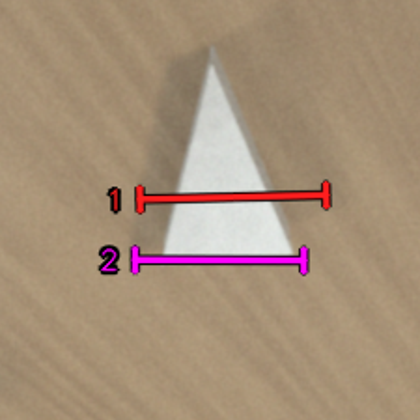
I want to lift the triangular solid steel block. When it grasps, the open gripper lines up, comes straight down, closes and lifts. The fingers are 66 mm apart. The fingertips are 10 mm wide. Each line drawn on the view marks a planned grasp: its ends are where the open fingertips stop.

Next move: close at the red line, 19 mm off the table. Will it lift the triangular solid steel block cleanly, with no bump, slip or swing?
Yes
